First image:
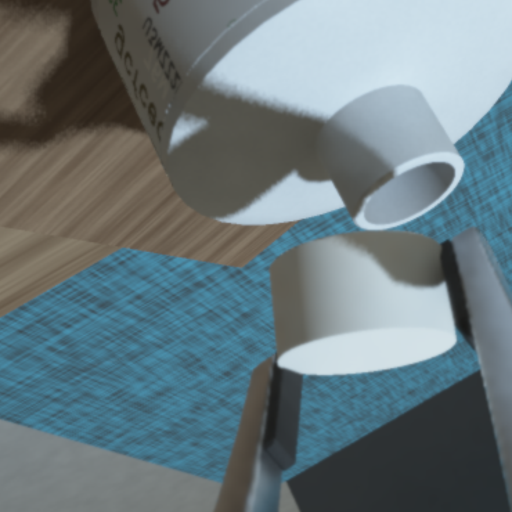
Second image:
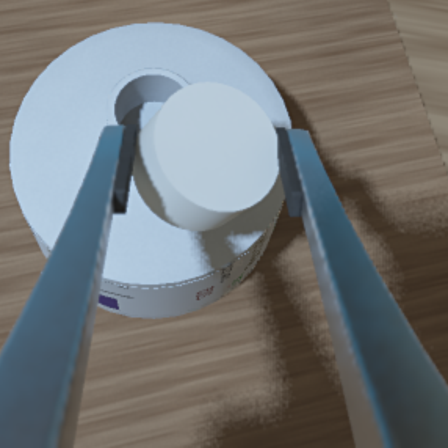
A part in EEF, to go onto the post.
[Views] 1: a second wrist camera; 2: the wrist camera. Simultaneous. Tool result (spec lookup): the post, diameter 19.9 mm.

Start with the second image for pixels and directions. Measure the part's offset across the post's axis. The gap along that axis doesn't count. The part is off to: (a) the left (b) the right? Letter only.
b
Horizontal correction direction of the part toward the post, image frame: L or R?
L
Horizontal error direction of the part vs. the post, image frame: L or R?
R
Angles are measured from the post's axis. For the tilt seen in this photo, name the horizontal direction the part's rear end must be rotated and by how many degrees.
Left, 20°
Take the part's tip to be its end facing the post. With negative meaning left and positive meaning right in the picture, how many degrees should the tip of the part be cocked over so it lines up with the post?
20°
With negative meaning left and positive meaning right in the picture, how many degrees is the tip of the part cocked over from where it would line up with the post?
-20°
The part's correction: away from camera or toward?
Away from the camera.
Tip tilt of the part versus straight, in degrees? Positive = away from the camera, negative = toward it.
+2°
